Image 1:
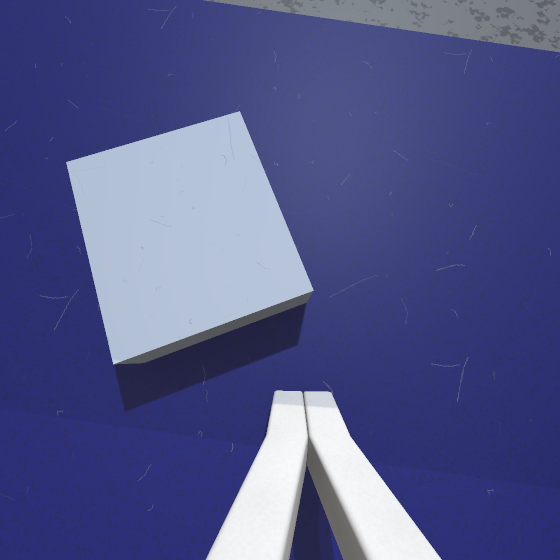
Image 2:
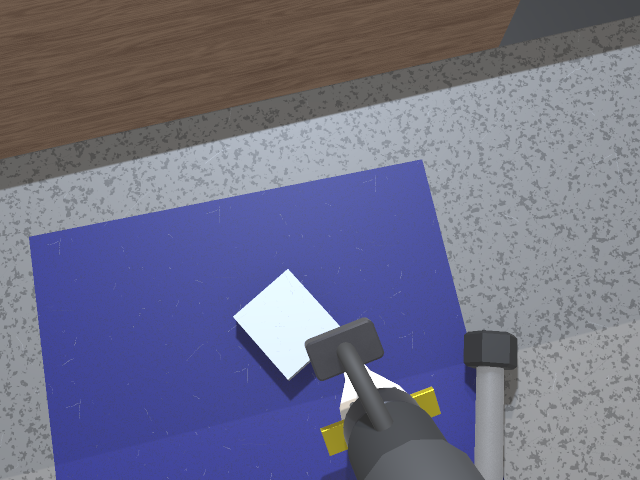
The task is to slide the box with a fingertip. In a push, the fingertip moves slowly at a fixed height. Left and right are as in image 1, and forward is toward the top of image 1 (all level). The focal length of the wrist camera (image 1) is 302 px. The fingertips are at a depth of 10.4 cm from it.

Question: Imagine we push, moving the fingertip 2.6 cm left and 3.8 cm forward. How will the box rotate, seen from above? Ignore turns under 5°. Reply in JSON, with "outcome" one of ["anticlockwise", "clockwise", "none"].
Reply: {"outcome": "none"}

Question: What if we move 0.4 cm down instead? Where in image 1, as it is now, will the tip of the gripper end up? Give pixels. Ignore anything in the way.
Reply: [301, 404]
